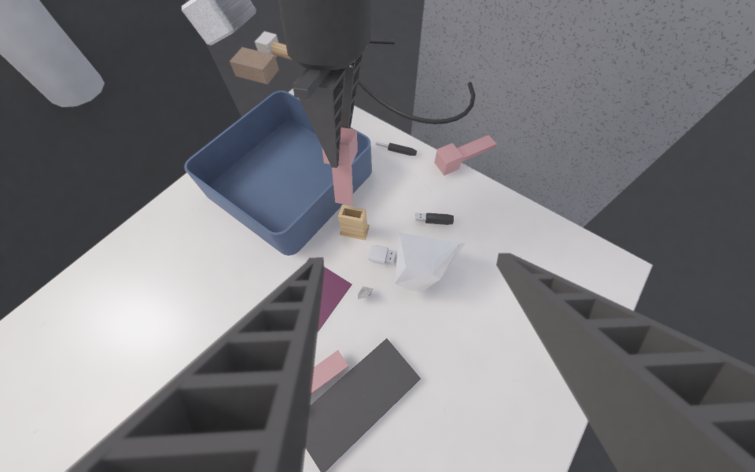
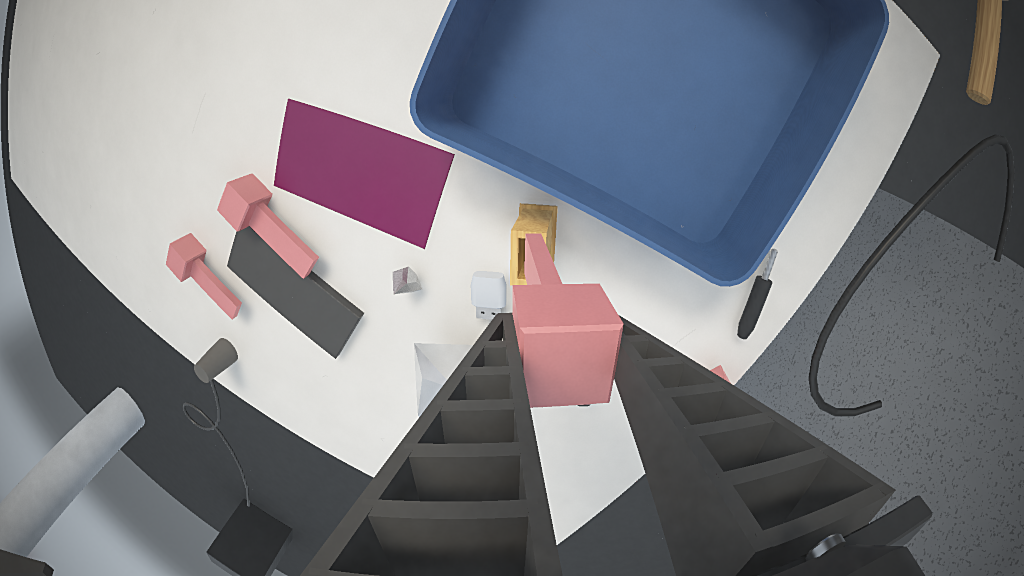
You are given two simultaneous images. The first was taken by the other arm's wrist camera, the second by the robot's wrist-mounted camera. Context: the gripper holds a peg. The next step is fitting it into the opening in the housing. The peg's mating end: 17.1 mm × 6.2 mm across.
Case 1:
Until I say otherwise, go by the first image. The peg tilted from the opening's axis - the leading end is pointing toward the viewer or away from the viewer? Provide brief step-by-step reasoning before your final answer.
If it were straight, the peg would be seen about 34° from end-on
It's seen about 47° from end-on
Its rear end leans 47 - 34 = 13° away from the viewer, so its leading end points toward the viewer
So: toward

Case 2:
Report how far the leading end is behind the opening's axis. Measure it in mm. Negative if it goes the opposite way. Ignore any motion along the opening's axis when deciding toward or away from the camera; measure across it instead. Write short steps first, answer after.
The first image: leading end at [344, 201], opening at [352, 212]
The second image: leading end at [532, 253], opening at [527, 260]
Let g be the gap along the axis, d the offset away from the first image's camera, and s the offset to the right in the first image
s ≈ -6.0 mm
In the first image it looks 12.1 mm out along the axis: 0.53 g + 0.85 d + 0.01 s = 12.1
In the second image it looks -3.0 mm out along the axis: 0.4 g - 0.59 d + 0.7 s = -3.0
Solving: g = 12.6 mm, d = 6.5 mm
So: 6.5

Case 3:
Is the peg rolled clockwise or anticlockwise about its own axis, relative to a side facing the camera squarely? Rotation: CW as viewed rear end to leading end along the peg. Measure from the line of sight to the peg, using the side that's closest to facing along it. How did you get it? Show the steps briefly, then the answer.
Across its leading end, its midline runs from [336, 200] to [352, 203]
Square to the camera, that would run from [335, 202] to [352, 201]
So it's rolled about 19° clockwise
So: clockwise
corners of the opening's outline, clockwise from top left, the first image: [344, 207], [362, 211], [360, 218], [342, 214]
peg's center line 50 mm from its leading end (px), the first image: [341, 161]
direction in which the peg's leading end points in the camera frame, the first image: [-0.02, 0.66, 0.75]
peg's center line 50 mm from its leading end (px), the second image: [552, 315]
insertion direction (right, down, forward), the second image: [0.17, -0.44, 0.88]
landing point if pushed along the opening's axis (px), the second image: [536, 243]
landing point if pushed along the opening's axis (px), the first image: [345, 208]
